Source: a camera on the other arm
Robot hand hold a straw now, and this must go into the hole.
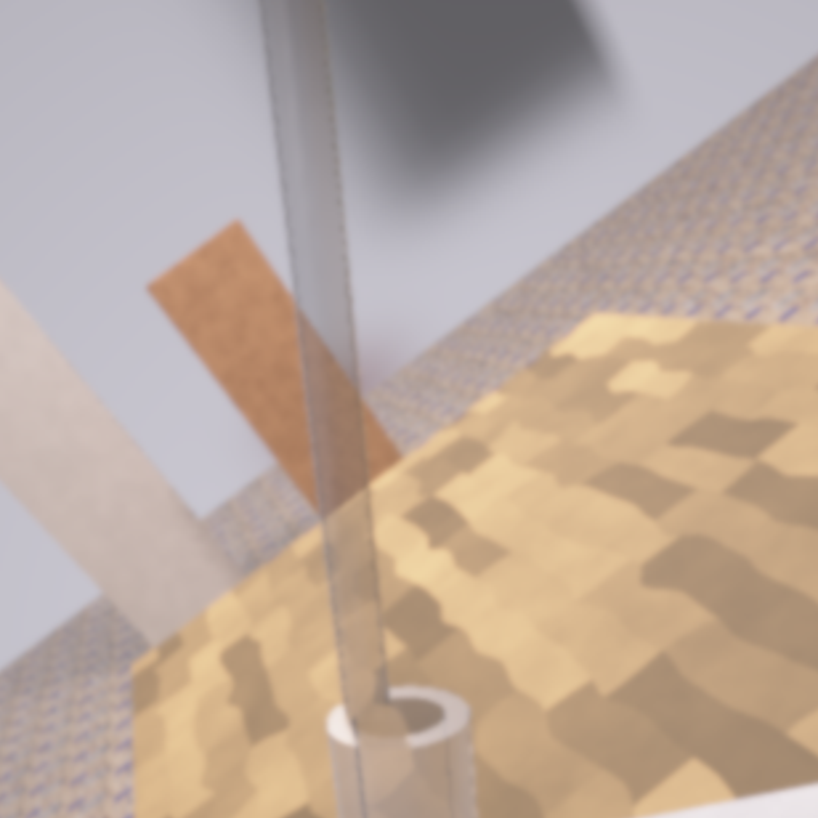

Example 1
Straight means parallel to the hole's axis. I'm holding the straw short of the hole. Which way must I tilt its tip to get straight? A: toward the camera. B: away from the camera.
A

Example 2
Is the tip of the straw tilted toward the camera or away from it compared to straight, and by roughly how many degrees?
Away from the camera, 5.7°

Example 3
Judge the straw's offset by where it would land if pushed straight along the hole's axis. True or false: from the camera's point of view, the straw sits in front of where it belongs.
False

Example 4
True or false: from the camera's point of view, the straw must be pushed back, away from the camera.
False

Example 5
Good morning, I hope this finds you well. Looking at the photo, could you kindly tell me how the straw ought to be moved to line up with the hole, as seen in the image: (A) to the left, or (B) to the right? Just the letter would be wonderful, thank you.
B

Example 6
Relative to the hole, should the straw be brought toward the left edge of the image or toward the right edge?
It should be brought toward the right edge.

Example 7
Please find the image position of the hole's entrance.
(398, 716)

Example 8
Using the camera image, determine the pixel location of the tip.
(367, 708)

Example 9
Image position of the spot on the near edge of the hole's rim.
(401, 736)

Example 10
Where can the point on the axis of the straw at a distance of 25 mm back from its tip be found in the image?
(339, 449)

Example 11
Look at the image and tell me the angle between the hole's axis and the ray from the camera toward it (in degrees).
64.7

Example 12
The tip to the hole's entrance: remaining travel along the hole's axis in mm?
0.3 mm

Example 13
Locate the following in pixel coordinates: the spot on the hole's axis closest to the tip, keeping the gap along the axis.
(398, 713)

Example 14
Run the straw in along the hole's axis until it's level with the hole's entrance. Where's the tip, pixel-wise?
(367, 711)
